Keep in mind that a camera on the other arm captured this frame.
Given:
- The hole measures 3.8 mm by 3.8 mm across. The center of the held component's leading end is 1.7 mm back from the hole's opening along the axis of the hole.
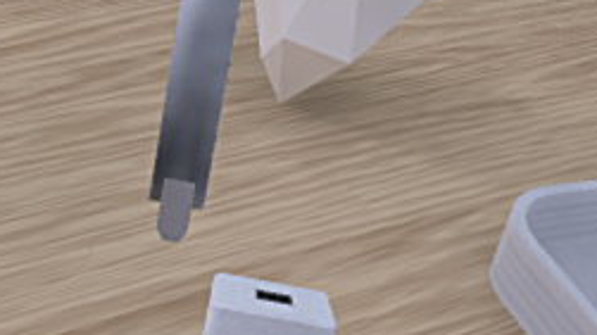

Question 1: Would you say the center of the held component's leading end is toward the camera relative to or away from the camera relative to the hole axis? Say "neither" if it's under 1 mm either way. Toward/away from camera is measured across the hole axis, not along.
Away

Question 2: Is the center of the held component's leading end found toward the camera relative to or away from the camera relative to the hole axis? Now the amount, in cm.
Away, 1.04 cm

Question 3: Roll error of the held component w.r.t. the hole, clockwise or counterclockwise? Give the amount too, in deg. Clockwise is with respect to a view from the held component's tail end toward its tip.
Hard to tell from this view: somewhere between 8° clockwise and 29° counterclockwise. I'd look again from closer, or from another side.

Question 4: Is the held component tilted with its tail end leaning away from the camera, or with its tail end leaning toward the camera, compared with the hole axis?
Toward
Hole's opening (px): (273, 297)
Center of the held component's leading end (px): (170, 238)
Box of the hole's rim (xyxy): [256, 289, 291, 305]
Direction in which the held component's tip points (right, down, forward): [-0.13, 0.89, 0.44]
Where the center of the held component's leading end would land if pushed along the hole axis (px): (167, 252)
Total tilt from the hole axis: 8°
